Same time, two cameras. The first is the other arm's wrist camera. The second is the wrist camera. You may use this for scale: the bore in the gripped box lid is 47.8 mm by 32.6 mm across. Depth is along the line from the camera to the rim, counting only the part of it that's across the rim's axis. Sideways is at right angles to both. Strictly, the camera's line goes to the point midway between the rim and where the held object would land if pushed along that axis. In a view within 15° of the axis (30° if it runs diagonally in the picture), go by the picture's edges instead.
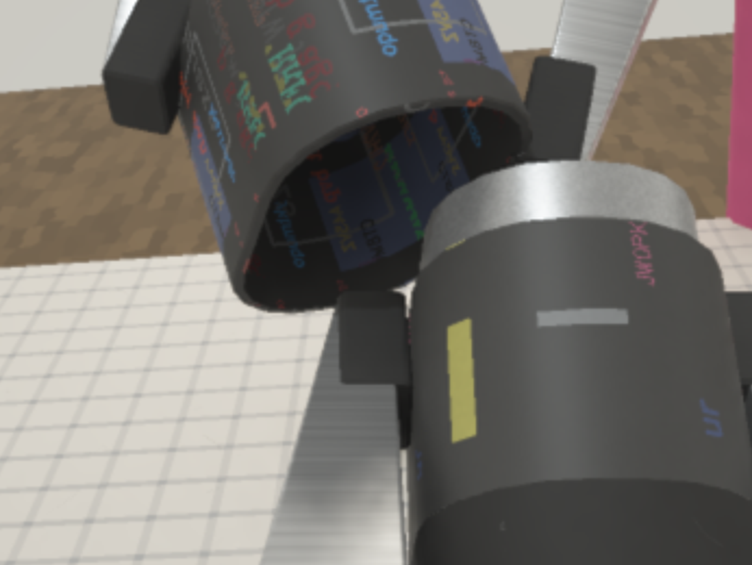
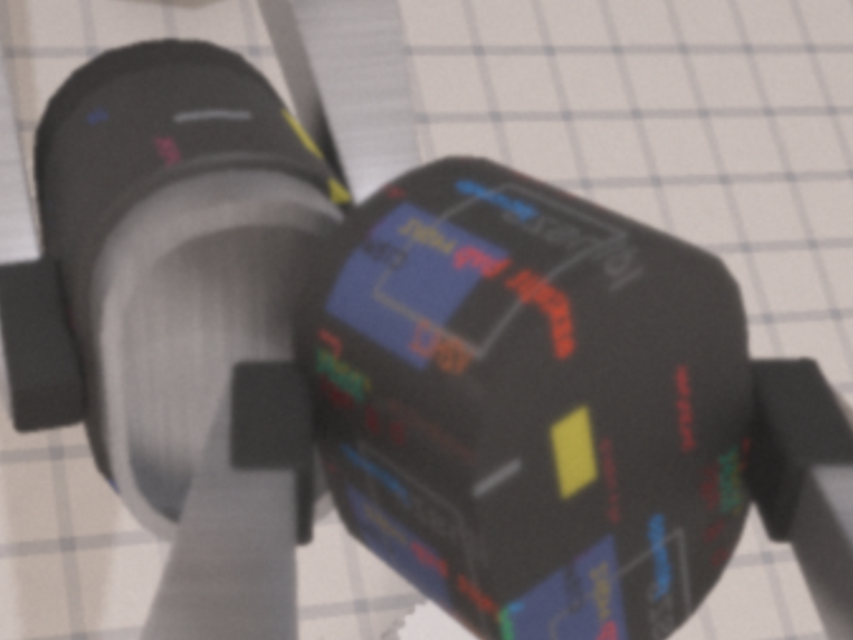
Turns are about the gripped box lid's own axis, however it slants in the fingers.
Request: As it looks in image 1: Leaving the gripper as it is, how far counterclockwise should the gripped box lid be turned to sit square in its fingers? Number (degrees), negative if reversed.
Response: +16

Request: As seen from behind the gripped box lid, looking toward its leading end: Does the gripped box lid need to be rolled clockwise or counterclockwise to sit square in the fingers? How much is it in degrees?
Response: Clockwise, 16 deg
